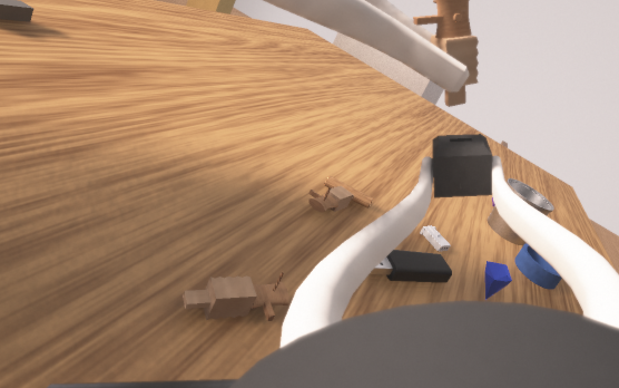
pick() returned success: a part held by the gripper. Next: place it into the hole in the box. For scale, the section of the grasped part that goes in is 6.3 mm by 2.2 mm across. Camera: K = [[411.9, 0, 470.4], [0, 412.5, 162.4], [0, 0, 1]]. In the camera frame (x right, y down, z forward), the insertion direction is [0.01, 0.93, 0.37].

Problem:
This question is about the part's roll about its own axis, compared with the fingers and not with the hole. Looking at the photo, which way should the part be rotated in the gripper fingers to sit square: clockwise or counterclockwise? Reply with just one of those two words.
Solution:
clockwise
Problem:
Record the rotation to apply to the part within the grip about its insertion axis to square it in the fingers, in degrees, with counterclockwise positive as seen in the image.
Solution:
-26.8°
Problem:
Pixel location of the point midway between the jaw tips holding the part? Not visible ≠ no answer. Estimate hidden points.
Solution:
[461, 75]
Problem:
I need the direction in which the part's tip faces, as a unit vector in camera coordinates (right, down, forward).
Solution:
[0.01, 0.89, 0.46]
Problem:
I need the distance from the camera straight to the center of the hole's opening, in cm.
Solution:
13.5 cm
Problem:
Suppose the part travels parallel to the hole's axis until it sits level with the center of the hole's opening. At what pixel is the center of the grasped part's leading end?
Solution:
[456, 139]
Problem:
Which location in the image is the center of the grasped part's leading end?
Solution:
[455, 104]
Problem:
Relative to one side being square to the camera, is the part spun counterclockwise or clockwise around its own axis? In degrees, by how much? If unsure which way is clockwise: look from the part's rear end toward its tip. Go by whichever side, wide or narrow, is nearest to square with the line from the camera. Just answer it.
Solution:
29.3 degrees counterclockwise
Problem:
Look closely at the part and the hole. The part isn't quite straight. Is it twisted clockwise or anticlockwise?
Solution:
anticlockwise
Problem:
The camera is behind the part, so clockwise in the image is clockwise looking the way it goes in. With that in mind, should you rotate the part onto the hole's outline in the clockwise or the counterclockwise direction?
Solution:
Rotate it in the clockwise direction.
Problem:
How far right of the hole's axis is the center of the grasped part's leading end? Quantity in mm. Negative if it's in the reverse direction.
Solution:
-1.4
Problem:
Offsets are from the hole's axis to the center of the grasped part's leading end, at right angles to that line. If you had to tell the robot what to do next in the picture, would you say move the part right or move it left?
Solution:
I'd say move it right.
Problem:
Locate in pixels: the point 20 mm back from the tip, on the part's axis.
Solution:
[453, 39]
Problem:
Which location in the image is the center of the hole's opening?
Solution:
[460, 139]
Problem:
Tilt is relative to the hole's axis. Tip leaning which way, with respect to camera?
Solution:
Away from the camera.
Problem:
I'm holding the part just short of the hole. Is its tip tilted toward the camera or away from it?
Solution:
Away from the camera.
